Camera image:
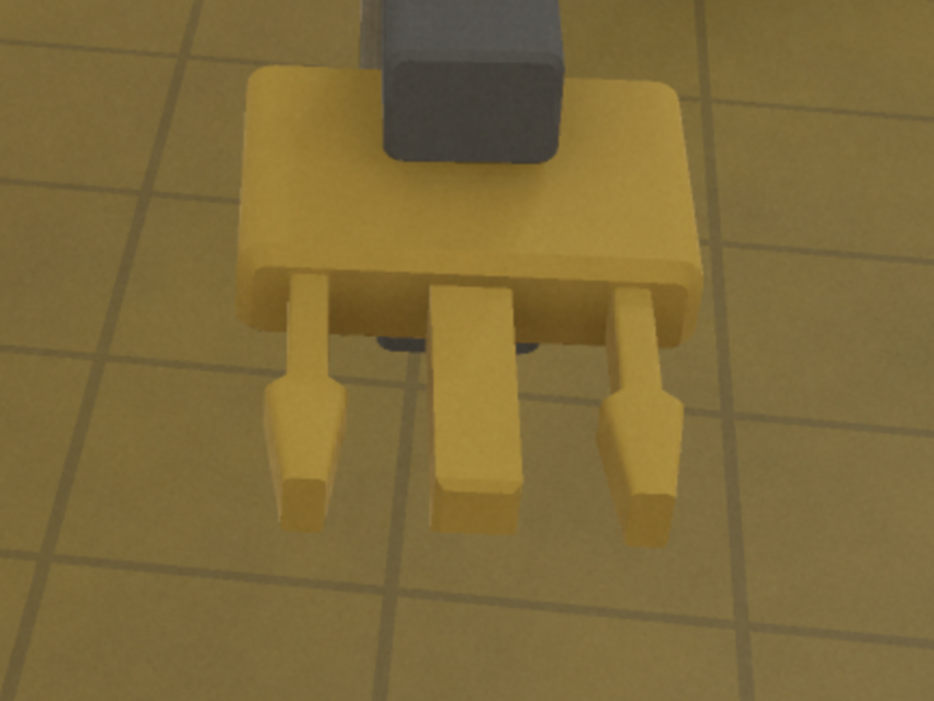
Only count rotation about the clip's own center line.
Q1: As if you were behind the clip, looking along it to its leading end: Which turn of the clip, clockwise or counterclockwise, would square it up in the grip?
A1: Clockwise
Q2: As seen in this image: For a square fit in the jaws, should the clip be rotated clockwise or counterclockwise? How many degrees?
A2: 2° counterclockwise
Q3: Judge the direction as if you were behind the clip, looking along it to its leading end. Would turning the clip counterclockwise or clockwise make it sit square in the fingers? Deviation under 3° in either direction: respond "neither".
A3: neither
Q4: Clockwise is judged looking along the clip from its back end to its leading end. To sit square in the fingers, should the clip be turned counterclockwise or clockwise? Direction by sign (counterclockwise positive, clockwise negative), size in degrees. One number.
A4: -2
